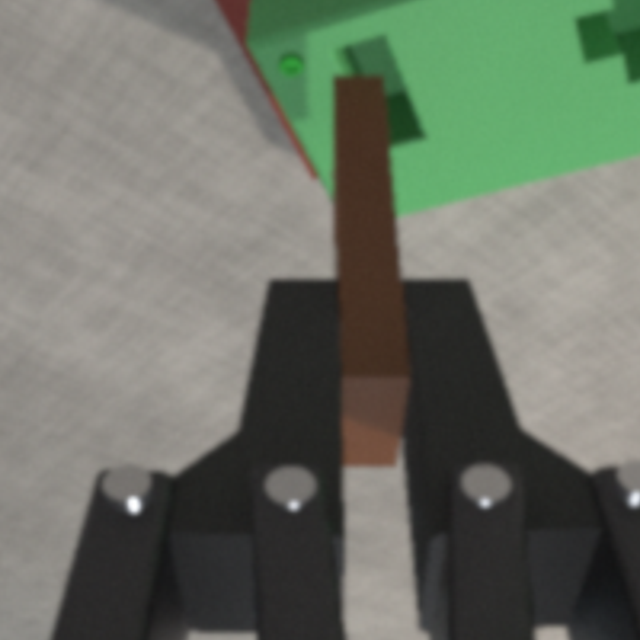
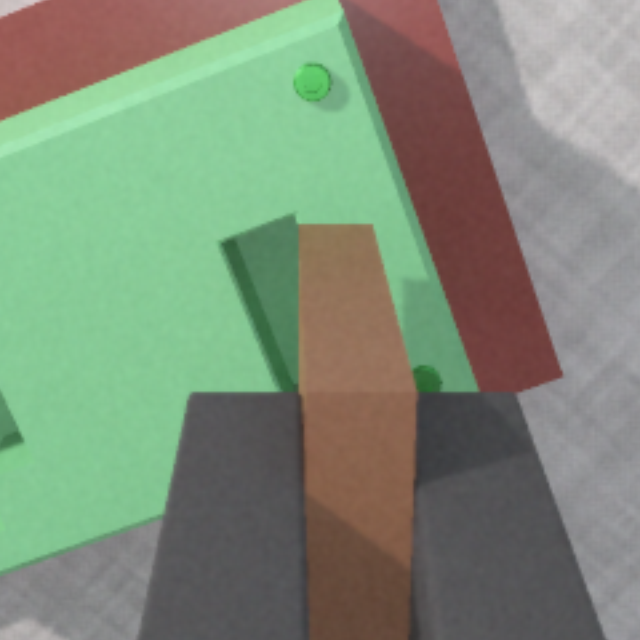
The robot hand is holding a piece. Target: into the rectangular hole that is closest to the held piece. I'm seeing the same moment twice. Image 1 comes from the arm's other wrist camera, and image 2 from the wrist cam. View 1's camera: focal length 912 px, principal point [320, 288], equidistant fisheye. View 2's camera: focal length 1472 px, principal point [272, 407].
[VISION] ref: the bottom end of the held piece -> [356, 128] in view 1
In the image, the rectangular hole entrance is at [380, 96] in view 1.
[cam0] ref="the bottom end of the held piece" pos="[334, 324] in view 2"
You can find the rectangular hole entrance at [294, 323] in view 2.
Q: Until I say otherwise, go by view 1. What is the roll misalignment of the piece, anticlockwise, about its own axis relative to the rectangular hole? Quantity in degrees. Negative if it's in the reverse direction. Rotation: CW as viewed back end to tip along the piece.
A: -21

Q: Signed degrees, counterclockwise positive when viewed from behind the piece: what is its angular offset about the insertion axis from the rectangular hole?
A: -21

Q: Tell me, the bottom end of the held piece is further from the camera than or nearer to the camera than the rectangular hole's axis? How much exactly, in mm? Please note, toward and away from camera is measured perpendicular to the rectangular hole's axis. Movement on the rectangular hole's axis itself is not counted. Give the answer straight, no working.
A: further, 1.4 mm

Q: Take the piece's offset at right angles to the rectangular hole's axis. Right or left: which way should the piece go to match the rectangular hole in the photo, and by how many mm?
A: Right, 4.3 mm

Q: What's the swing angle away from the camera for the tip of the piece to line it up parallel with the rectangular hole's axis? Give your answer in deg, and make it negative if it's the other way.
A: 1
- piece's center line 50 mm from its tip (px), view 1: [370, 394]
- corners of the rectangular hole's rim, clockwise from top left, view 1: [332, 51], [383, 35], [425, 137], [377, 150]
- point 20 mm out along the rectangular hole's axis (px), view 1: [387, 179]
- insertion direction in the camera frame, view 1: [0.00, -0.77, 0.64]
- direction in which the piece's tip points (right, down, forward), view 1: [-0.01, -0.78, 0.63]
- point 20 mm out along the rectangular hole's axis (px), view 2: [296, 382]
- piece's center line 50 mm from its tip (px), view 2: [355, 510]
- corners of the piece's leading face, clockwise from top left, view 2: [299, 223], [372, 223], [368, 421], [297, 420]
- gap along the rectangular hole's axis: 6.2 mm
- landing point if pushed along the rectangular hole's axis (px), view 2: [332, 308]
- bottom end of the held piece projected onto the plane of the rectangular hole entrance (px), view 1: [355, 104]

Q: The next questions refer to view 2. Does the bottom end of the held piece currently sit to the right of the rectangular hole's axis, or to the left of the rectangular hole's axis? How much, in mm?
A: right, 4.3 mm

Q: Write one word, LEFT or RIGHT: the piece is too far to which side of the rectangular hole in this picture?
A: RIGHT

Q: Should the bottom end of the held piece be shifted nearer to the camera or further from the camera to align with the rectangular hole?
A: further

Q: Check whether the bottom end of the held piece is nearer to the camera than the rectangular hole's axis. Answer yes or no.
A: yes
